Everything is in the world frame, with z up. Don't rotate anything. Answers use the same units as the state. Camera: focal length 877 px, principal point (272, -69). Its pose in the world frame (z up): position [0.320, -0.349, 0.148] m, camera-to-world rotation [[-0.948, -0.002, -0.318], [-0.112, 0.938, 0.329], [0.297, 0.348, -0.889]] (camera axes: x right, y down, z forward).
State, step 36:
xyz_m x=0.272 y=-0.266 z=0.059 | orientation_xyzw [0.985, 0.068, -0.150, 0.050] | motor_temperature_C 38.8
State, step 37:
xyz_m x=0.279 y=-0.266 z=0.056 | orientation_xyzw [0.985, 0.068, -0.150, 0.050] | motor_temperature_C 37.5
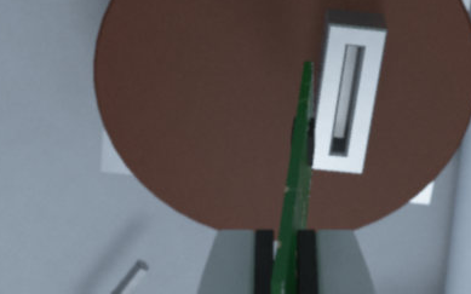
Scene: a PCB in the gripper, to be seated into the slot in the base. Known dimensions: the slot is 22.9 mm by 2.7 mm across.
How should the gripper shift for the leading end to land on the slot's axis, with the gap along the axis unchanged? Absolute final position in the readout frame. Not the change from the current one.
x=0.272 y=-0.265 z=0.058
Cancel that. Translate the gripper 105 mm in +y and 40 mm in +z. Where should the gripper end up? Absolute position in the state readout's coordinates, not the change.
x=0.279 y=-0.161 z=0.096
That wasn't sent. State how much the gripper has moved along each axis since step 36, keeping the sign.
x=0.007 y=0.000 z=-0.003
